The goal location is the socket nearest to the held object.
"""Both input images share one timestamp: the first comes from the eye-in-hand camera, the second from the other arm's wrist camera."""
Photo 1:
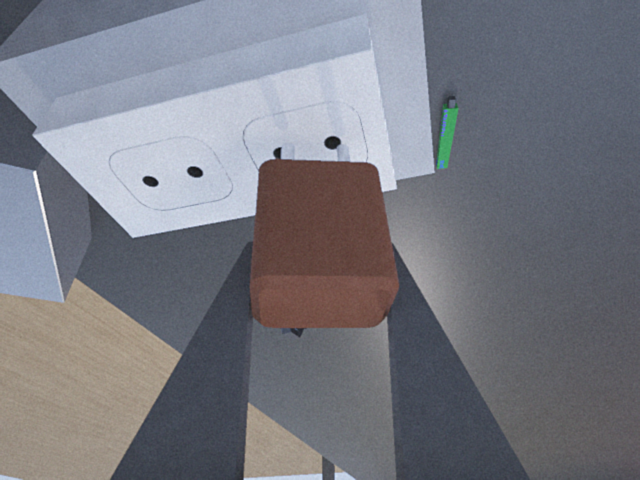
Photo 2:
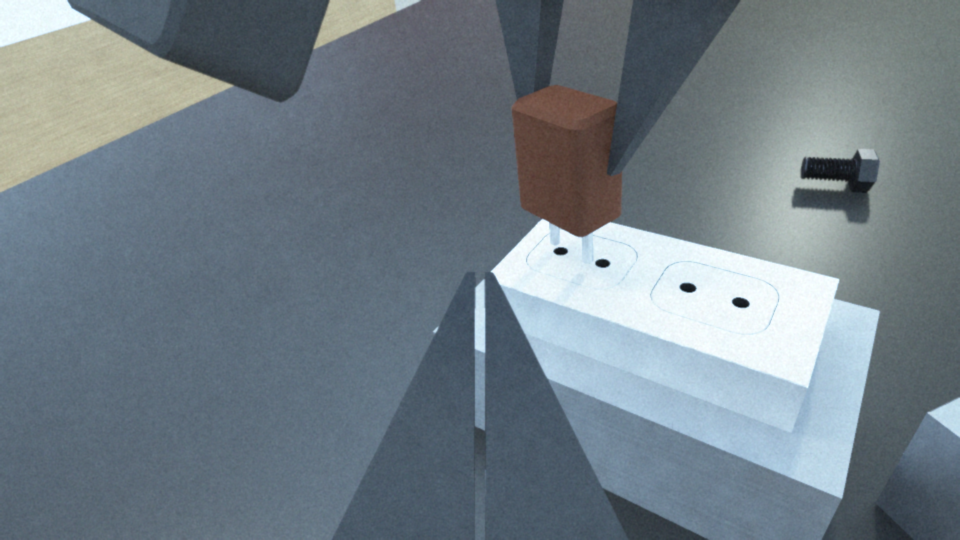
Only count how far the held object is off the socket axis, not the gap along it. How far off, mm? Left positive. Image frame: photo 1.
-3.1 mm
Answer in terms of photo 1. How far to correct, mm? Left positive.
3.1 mm
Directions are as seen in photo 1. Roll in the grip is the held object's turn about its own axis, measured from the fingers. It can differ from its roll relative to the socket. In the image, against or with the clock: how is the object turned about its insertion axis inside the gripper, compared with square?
with the clock
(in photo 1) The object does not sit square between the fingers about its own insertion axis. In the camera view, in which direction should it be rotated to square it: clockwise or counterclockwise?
Counterclockwise
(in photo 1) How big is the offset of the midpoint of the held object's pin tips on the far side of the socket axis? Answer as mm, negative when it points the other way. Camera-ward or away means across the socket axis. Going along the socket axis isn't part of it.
-2.8
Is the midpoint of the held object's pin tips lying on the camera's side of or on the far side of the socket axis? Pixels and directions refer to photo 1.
camera's side
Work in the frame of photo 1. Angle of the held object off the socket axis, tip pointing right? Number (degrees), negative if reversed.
-2
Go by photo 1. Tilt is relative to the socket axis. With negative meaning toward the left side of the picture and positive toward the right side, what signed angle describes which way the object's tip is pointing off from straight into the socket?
-2°
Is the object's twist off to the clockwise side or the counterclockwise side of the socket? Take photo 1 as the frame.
clockwise
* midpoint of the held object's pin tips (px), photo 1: [315, 147]
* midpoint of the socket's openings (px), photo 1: [306, 148]
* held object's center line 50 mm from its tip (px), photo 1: [321, 265]
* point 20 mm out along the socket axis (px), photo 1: [305, 188]
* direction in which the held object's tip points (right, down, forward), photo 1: [-0.04, -0.79, 0.62]
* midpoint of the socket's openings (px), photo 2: [581, 257]
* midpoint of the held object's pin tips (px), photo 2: [571, 251]
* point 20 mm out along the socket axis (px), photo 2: [581, 216]
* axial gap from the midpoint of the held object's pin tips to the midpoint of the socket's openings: 2.6 mm
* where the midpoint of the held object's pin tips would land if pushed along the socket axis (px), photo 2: [571, 257]
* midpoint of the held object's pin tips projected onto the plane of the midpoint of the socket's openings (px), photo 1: [315, 142]
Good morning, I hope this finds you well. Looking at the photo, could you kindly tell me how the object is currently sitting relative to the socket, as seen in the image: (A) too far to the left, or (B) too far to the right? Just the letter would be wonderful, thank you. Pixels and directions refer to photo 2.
A
